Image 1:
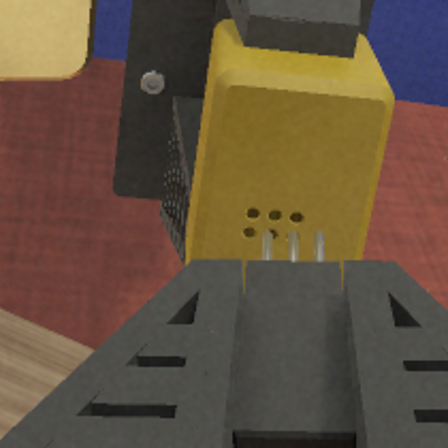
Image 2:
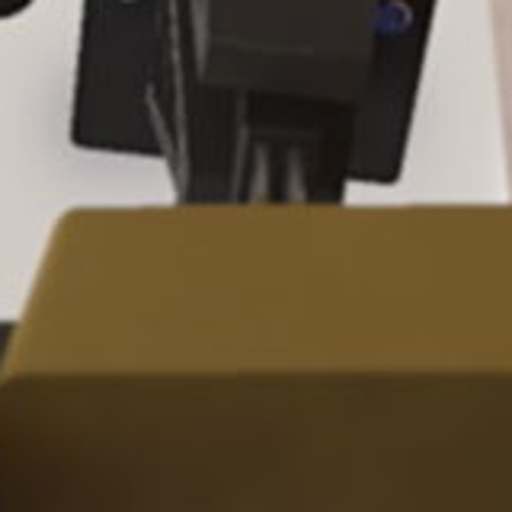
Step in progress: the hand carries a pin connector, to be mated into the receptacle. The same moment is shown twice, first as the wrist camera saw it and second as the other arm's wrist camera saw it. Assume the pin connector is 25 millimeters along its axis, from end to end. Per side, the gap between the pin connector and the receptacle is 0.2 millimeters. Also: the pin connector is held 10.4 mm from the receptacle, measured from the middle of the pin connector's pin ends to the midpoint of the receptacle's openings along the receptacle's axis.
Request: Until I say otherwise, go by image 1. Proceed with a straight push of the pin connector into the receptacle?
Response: Not yet. Swing the pin connector's rear end 5.4° right and 2.5° to the far side, pivoting on its leading end. Turn it 9.3° clockwise, as seen from its rear end. Move the pin connector 1.8 mm left and 5.0 mm to the far side. Then slide it straight in.
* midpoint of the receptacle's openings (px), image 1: x=273, y=225
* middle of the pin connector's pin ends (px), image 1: x=293, y=246
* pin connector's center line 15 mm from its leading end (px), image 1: x=293, y=360
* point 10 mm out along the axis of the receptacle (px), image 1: x=280, y=286
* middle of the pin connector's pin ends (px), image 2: x=274, y=230
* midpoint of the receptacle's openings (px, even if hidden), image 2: x=352, y=319
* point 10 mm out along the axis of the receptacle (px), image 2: x=347, y=228
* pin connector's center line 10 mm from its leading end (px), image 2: x=275, y=148
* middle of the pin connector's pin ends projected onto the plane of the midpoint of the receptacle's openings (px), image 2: x=269, y=324
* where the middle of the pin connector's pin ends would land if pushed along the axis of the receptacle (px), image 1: x=283, y=186
